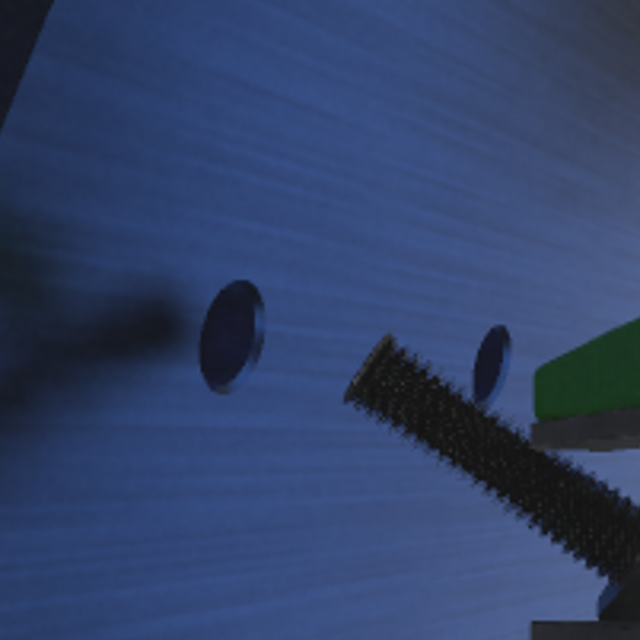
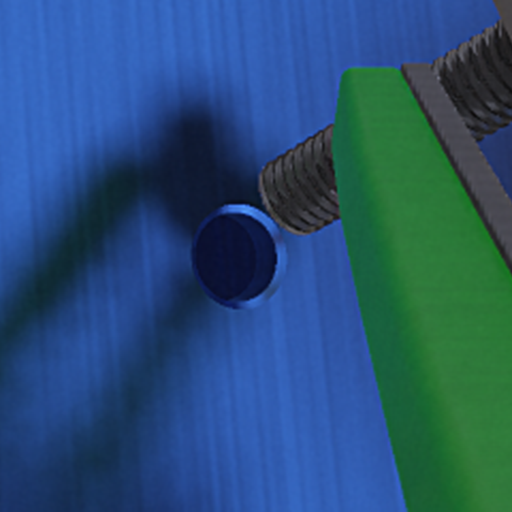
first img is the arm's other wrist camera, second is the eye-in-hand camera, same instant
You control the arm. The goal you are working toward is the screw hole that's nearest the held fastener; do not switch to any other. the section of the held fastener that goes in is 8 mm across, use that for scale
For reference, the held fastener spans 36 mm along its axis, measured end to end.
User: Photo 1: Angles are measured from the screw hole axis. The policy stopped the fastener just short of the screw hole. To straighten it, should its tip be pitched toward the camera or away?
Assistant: Its tip should be pitched away from the camera.
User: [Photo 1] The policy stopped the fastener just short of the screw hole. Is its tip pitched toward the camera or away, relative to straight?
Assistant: Its tip is pitched toward the camera.
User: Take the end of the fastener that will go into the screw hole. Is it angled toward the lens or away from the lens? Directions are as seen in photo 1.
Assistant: Toward the lens
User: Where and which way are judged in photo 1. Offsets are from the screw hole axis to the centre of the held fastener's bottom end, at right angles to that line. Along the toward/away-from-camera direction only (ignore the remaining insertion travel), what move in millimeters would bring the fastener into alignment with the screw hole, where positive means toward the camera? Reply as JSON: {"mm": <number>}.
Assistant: {"mm": 5}
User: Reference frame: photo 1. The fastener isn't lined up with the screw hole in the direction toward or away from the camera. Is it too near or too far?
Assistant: Too far
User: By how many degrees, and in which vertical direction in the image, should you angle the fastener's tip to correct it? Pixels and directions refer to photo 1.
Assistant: 21° down
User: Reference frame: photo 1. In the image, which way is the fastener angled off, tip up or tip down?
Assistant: Tip up
